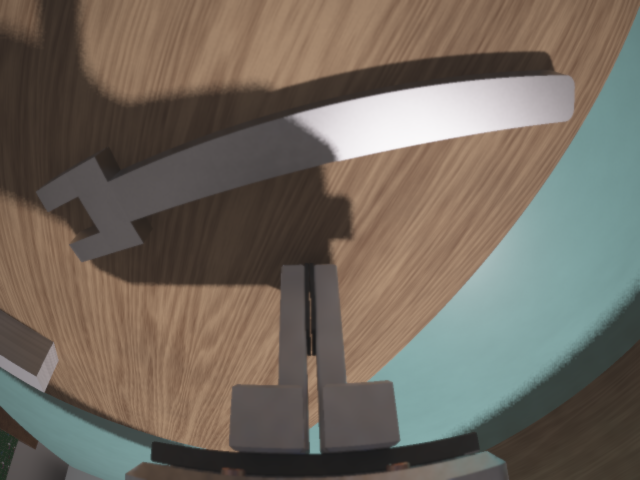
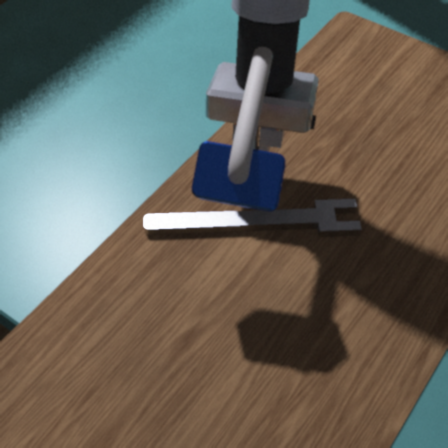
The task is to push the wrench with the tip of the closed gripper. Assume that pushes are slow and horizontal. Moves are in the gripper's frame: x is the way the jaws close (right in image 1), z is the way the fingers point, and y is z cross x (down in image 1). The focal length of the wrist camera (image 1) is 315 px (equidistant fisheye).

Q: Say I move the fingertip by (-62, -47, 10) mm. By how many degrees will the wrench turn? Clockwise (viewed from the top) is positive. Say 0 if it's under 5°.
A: 18

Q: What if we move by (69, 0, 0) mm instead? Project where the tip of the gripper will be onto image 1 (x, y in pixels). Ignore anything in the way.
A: (488, 273)

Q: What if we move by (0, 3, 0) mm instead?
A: (308, 286)
